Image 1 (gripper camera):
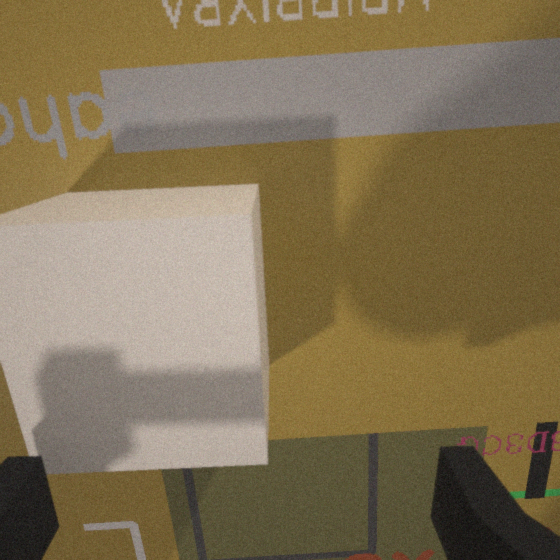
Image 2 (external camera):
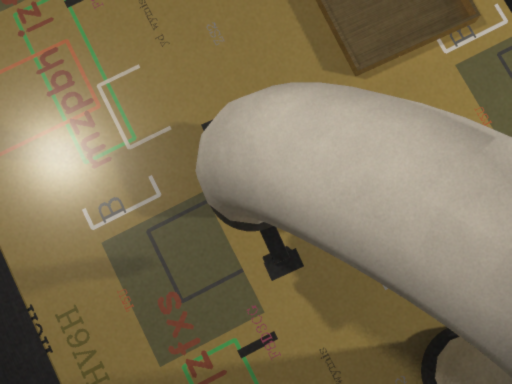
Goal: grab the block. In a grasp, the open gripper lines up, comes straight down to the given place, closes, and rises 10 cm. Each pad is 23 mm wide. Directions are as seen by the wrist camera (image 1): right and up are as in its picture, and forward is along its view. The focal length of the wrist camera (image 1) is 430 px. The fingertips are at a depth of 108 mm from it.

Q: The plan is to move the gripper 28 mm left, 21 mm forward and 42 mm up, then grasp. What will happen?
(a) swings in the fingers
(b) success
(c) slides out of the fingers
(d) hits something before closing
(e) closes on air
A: b

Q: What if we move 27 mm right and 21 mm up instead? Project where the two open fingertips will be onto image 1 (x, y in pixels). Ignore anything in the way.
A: [158, 406] and [541, 398]

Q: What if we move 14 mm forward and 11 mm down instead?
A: [77, 508] and [417, 500]

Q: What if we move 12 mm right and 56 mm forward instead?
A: [161, 419] and [414, 414]

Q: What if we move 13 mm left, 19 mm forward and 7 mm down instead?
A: [40, 483] and [366, 475]

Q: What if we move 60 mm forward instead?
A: [132, 416] and [379, 411]
